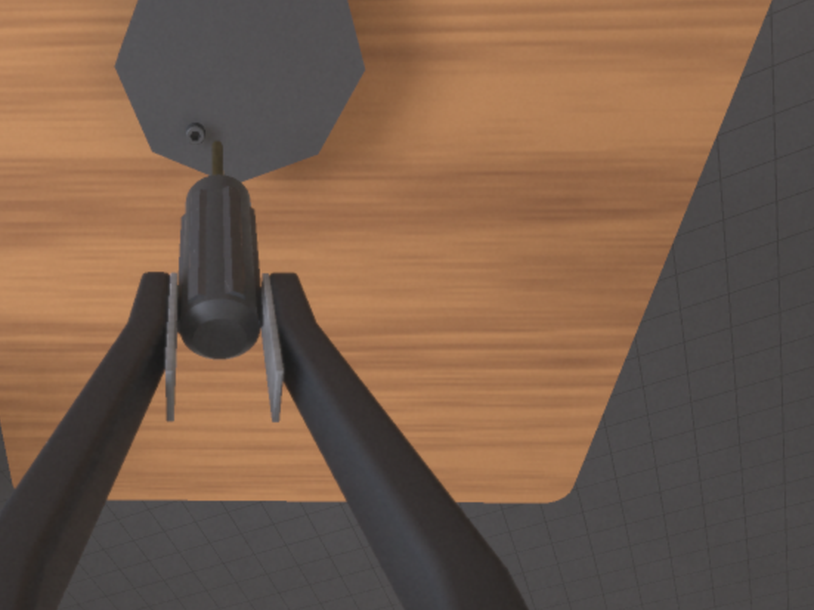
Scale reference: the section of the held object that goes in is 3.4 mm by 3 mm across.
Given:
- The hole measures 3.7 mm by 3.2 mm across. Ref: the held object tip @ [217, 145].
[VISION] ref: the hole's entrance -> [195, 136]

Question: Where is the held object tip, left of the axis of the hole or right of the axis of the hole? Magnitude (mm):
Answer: right, 6.9 mm

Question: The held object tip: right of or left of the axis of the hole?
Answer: right

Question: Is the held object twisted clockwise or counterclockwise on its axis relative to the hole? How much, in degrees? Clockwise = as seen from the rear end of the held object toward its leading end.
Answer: Unclear from this view: probably between 4° clockwise and 31° counterclockwise. A closer look or another angle would help.

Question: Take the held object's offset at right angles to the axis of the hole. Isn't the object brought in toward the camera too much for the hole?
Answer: Yes

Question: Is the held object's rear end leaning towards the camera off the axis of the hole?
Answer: no

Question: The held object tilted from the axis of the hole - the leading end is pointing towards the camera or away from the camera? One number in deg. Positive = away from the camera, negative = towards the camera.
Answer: -6
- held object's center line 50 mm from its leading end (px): [218, 235]
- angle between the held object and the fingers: 6°
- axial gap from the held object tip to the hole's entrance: 16.2 mm
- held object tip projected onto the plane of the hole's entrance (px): [216, 126]
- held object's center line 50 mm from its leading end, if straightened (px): [221, 216]
